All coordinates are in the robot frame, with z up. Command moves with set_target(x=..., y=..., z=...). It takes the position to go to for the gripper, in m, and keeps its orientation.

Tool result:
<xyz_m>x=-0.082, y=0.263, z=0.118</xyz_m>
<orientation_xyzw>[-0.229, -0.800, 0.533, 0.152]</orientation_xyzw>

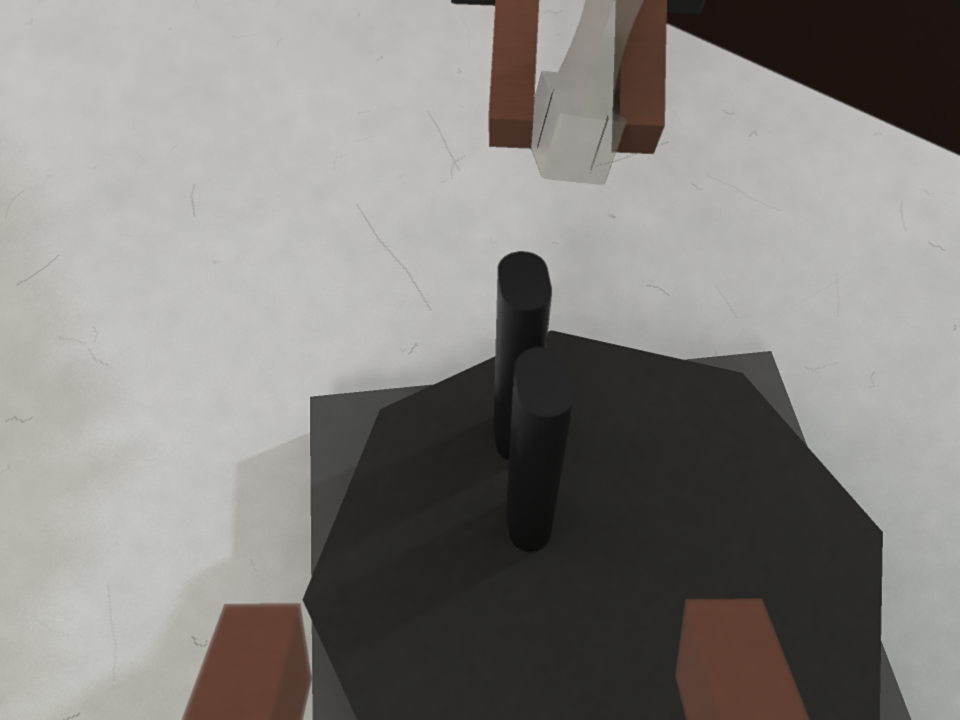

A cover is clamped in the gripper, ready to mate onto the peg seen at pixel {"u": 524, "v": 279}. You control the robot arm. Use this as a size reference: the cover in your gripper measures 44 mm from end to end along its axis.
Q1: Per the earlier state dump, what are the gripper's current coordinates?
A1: x=-0.082, y=0.263, z=0.118
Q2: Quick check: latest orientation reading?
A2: [-0.229, -0.800, 0.533, 0.152]
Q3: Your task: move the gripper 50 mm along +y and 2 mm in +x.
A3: set_target(x=-0.080, y=0.313, z=0.118)
